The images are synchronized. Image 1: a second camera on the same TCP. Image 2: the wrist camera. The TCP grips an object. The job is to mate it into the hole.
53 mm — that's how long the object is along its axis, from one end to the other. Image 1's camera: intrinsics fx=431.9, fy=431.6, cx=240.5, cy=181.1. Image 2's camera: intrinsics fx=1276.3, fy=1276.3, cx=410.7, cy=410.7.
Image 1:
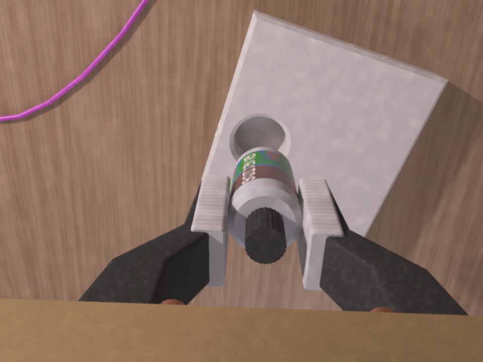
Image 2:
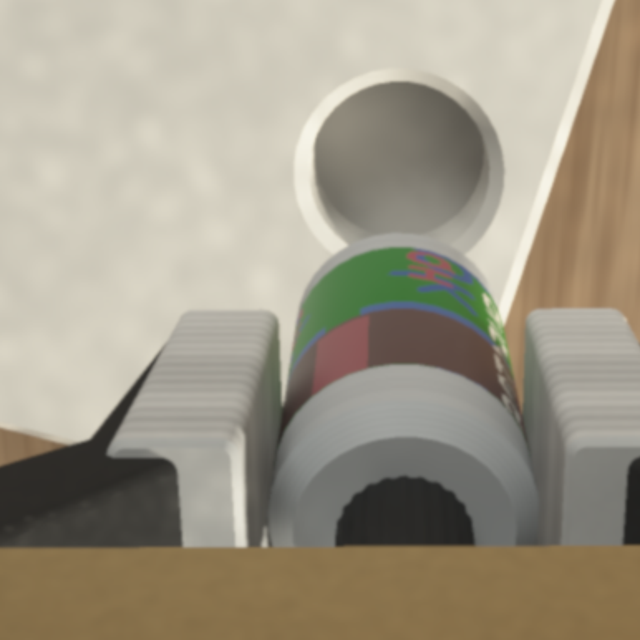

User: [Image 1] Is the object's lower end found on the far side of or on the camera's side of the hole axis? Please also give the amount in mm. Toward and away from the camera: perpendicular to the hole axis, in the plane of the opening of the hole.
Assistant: camera's side, 5.2 mm
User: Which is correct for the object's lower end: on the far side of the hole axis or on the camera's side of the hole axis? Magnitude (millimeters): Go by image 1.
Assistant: camera's side, 5.2 mm
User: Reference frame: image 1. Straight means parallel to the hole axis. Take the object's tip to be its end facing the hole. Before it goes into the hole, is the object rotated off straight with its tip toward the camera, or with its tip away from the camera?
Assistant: It's rotated with its tip away from the camera.
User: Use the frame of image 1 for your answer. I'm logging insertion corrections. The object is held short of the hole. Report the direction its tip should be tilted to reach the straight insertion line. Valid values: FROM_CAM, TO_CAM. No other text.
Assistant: TO_CAM
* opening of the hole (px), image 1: (260, 143)
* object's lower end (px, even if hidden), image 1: (262, 173)
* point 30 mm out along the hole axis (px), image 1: (261, 169)
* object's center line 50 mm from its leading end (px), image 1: (265, 240)
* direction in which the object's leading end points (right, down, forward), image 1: [0.03, -0.37, 0.93]
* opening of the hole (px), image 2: (399, 176)
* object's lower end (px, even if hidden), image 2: (398, 322)
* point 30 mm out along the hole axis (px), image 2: (400, 235)
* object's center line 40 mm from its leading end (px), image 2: (404, 529)
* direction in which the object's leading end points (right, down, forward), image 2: [-0.02, -0.46, 0.89]
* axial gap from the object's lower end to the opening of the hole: 44.9 mm
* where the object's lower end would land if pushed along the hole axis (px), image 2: (397, 214)
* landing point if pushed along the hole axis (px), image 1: (261, 132)
